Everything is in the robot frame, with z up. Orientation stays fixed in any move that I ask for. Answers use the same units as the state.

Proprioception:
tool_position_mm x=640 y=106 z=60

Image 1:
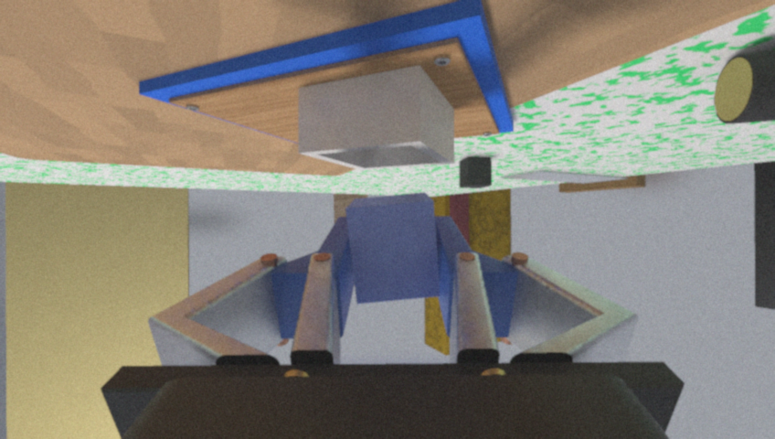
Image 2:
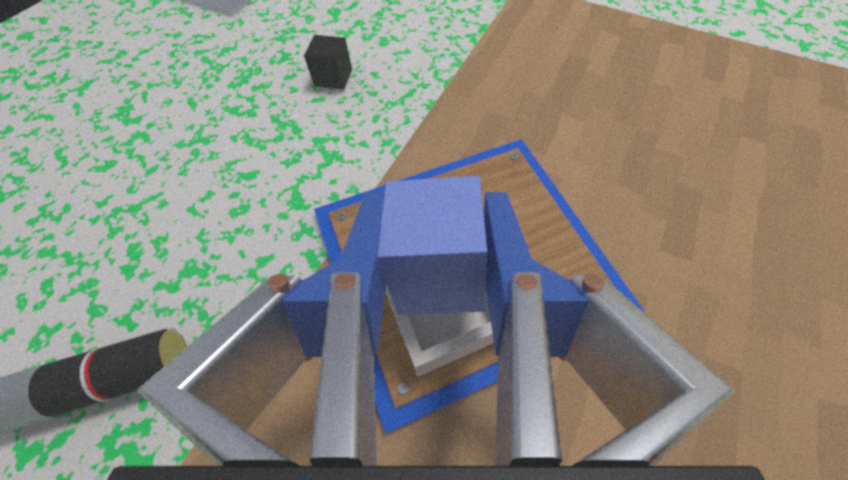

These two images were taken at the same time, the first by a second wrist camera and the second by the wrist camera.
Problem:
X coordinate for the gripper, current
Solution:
640
